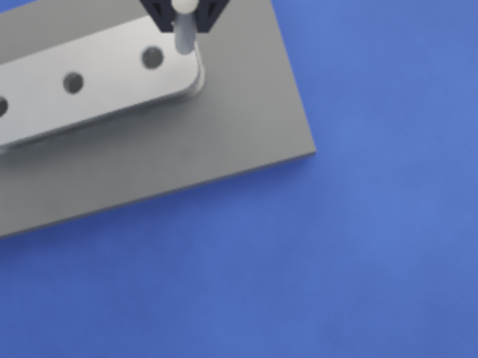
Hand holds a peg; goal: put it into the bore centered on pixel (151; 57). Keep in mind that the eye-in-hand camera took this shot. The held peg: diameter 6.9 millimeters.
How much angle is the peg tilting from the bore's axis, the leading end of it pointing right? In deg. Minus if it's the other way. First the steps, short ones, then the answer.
Leading end at (184, 45)
30 mm back along its center line: (184, 16)
If it were straight, that would be at (163, 15)
The difference has a component of 21.0 px right
At about 3.39 px/mm, that's 21.0 / 3.39 = 6.2 mm
Its back end leans asin(6.2 / 30) = 12° that way, so its leading end points left
Answer: -12

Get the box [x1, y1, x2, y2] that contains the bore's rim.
[141, 46, 162, 68]

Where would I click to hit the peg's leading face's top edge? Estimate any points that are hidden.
(184, 35)

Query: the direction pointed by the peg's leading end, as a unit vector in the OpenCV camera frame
[0.02, 0.13, 0.99]

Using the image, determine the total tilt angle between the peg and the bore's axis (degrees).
12

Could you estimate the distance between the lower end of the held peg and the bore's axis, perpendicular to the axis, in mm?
15.1
